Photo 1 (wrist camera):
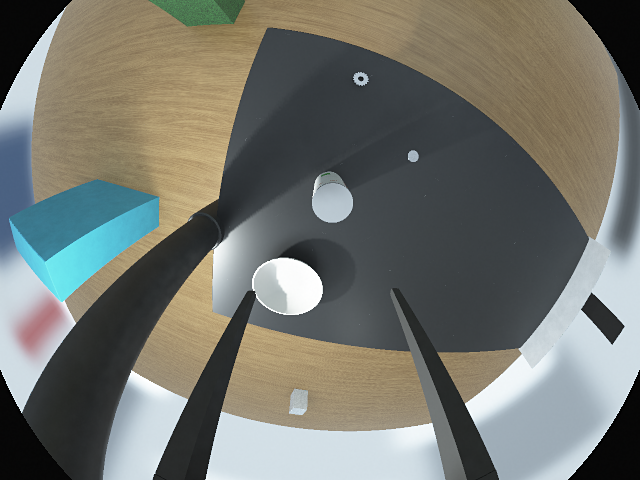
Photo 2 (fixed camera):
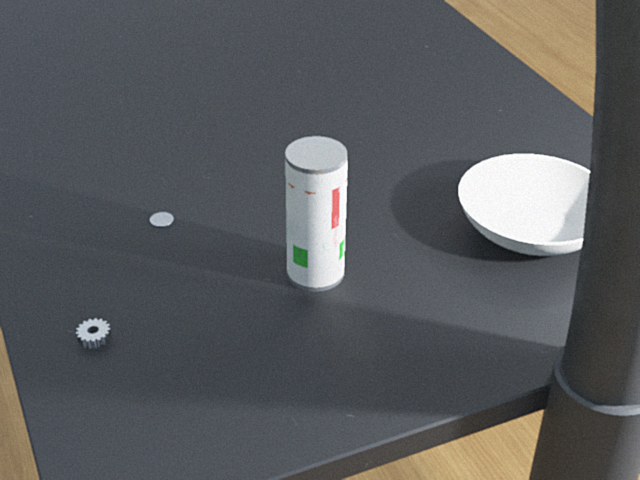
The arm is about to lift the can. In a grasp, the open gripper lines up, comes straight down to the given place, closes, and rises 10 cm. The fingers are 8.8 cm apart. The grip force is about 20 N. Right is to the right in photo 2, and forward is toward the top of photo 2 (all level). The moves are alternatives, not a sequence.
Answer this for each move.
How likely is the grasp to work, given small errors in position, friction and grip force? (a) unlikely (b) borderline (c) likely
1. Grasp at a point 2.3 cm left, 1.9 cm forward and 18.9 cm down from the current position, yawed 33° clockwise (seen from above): b
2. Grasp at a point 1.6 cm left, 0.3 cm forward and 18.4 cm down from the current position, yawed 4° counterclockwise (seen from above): c
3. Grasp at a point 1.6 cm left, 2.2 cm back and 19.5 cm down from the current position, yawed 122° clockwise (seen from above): a
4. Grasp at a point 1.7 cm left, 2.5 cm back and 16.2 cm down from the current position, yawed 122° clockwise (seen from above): a
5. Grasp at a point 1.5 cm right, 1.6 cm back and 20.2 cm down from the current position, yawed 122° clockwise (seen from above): a
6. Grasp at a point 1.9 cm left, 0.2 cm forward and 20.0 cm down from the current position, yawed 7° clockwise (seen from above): c
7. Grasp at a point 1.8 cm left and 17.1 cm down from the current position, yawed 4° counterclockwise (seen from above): c
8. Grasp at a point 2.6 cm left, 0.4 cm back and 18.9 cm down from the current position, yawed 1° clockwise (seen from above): c
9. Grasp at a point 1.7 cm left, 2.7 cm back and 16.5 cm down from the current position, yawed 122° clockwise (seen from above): a
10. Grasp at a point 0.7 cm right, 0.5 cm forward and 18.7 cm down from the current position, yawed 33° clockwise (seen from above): a
